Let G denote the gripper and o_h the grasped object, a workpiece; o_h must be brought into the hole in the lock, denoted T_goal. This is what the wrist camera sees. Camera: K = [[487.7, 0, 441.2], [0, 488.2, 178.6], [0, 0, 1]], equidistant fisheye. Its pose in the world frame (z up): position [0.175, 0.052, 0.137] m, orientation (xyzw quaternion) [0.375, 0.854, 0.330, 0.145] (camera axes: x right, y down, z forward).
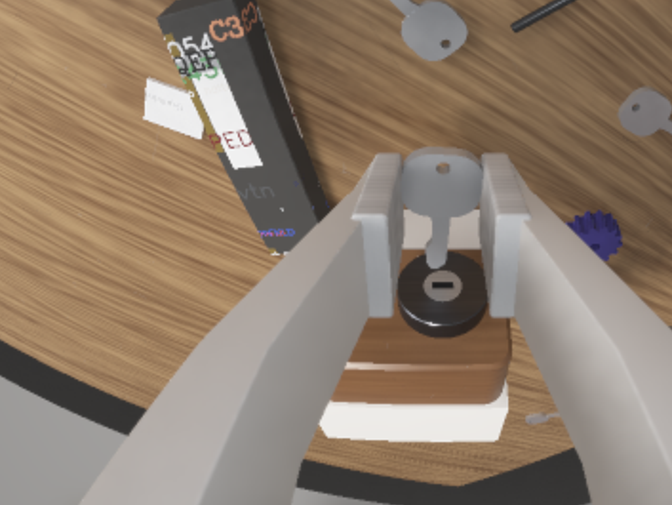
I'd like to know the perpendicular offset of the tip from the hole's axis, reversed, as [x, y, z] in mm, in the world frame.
[-1.9, 2.0, 2.0]

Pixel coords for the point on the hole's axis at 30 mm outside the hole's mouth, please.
(442, 226)

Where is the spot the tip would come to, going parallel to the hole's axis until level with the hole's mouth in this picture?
(434, 281)

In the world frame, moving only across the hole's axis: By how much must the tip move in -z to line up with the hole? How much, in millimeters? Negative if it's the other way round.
-2.0

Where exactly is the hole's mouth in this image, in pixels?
(442, 285)

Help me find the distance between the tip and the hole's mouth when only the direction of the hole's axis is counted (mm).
8.6 mm

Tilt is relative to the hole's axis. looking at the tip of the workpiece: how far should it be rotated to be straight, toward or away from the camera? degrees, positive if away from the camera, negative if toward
+3°

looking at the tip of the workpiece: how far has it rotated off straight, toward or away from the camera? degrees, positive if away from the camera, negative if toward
-3°

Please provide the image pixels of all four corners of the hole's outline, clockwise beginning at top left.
(432, 282), (453, 282), (453, 289), (431, 289)

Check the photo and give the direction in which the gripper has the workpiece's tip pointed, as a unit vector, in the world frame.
[0.78, 0.62, 0.06]

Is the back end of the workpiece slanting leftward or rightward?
It slants rightward.

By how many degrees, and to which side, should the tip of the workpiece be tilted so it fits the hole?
4° to the right

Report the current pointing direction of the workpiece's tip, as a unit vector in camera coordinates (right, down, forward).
[-0.07, 0.78, 0.63]

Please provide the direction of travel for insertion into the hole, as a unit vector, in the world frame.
[0.74, 0.68, 0.00]

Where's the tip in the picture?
(434, 265)

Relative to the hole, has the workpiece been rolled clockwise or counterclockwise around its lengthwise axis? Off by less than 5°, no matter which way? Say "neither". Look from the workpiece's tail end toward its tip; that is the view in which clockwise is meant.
neither
